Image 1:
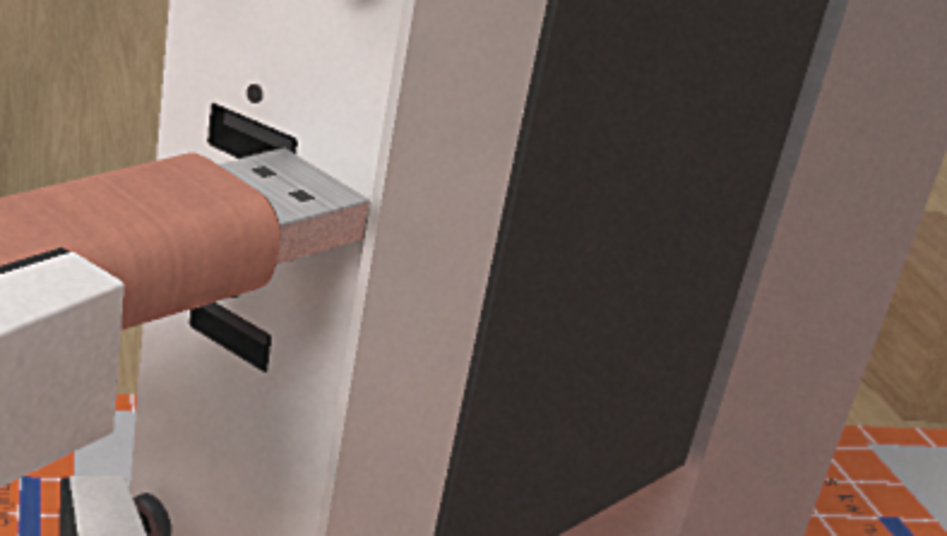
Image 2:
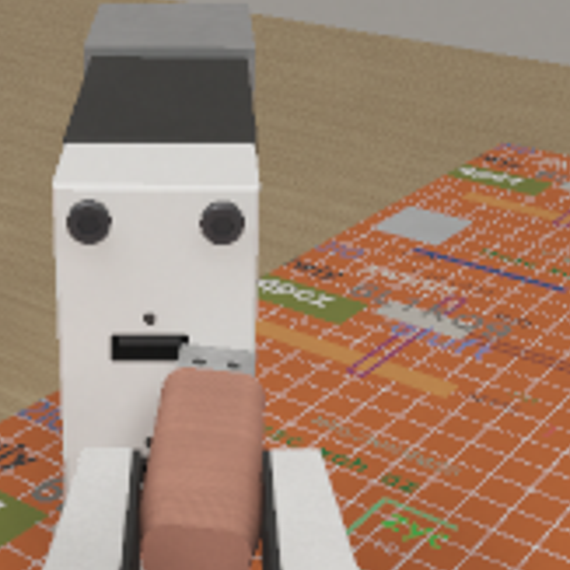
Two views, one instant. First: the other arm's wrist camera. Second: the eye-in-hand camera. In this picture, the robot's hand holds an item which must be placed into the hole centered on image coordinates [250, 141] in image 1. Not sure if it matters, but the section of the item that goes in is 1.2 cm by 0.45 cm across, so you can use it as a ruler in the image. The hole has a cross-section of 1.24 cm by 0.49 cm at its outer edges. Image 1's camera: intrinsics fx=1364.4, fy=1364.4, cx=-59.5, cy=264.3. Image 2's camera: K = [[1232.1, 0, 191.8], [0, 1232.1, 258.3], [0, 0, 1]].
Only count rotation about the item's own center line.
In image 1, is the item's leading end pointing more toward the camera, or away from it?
away
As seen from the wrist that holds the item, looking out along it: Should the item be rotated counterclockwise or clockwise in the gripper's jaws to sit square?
counterclockwise
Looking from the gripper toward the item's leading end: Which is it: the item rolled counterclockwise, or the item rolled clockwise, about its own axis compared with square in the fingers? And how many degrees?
clockwise, 5°
